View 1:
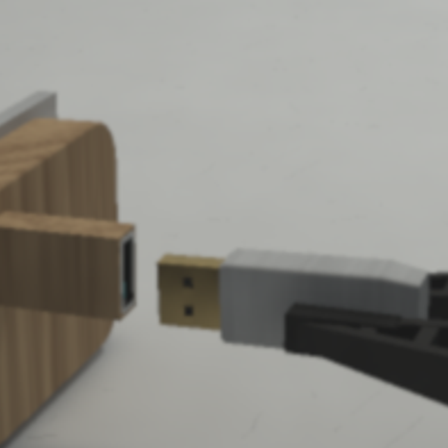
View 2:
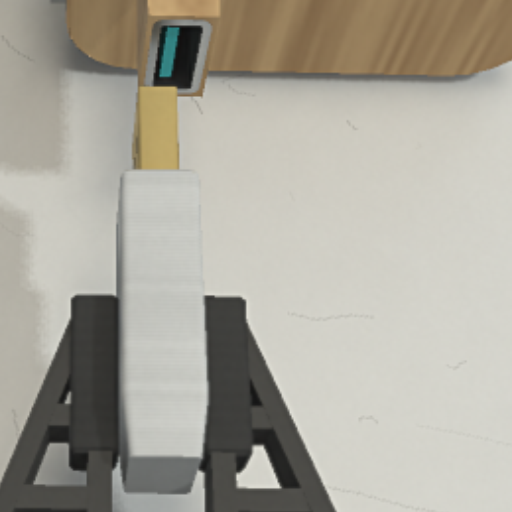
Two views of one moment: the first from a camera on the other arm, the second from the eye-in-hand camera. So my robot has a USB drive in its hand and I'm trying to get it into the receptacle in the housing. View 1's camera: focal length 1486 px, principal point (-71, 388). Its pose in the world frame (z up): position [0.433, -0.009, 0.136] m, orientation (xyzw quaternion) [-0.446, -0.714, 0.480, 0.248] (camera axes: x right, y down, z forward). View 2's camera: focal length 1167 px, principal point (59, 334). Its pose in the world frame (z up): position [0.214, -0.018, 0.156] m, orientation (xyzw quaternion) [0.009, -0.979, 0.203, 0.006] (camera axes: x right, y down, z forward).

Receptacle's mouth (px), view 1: (127, 272)
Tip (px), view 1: (161, 289)
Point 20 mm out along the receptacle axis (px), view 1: (235, 284)
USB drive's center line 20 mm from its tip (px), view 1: (273, 299)
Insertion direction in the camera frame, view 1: [-0.87, -0.14, 0.46]
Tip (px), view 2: (153, 115)
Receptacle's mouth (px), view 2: (176, 58)
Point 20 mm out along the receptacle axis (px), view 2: (181, 202)
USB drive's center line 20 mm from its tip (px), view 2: (156, 263)
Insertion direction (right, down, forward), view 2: [0.02, -0.92, 0.40]
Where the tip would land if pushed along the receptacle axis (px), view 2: (152, 64)
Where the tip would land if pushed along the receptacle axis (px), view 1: (122, 284)
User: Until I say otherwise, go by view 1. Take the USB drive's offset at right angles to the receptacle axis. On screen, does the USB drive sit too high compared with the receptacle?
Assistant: No
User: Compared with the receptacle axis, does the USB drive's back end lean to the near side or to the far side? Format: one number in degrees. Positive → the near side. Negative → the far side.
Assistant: 1
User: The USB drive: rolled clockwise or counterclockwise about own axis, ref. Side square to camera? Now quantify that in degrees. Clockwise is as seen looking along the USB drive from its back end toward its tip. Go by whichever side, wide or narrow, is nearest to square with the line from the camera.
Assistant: 23 deg counterclockwise
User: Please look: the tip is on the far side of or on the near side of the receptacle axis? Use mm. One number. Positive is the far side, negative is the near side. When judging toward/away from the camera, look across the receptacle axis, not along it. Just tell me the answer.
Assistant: -2
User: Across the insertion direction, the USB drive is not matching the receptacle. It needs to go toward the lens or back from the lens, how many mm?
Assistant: Back from the lens, 2 mm.
